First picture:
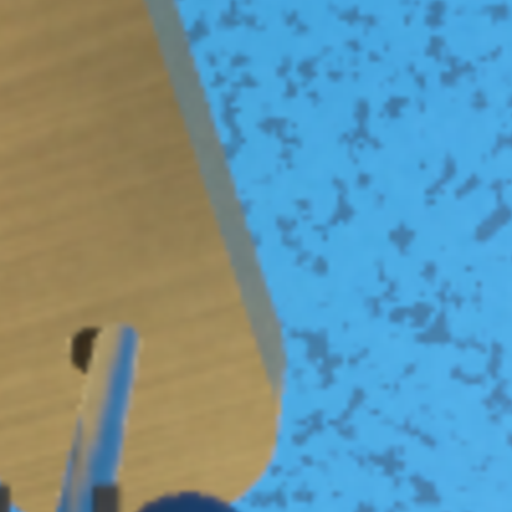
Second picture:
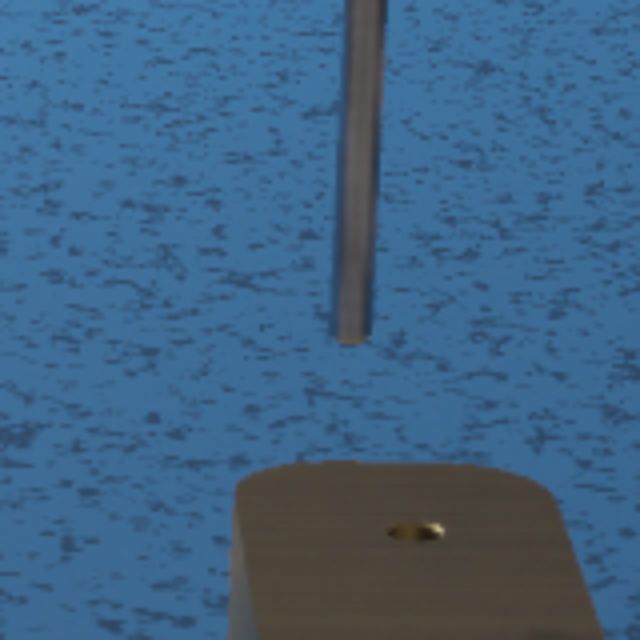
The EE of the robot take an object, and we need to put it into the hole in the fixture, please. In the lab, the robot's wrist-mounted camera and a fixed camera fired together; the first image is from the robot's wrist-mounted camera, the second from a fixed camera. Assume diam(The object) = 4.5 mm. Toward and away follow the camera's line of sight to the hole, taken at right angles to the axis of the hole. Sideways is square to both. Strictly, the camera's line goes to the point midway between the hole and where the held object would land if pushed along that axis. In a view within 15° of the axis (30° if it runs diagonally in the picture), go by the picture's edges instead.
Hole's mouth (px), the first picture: (92, 353)
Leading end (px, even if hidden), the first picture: (118, 340)
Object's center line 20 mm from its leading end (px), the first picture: (99, 434)
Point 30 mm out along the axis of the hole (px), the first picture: (50, 447)
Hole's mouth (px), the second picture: (414, 531)
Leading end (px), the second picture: (350, 341)
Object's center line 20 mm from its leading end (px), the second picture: (359, 144)
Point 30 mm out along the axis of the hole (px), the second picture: (430, 251)
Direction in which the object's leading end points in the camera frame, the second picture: [-0.05, 0.99, 0.09]
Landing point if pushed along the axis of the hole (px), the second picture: (339, 551)
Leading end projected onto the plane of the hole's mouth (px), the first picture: (143, 279)
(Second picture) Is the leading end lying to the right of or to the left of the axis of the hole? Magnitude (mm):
7.6 mm left
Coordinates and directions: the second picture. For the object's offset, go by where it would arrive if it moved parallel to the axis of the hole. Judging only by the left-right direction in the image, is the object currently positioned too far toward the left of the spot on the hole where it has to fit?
Yes
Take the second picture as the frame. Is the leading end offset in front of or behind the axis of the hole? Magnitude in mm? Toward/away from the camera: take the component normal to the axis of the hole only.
7.3 mm in front
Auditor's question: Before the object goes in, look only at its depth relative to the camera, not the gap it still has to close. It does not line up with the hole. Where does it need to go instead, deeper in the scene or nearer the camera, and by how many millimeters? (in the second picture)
Deeper in the scene, 7.3 mm
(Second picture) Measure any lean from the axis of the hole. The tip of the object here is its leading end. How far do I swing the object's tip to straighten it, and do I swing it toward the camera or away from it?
7.5°, away from the camera
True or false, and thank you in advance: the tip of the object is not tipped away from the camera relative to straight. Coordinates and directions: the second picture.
True
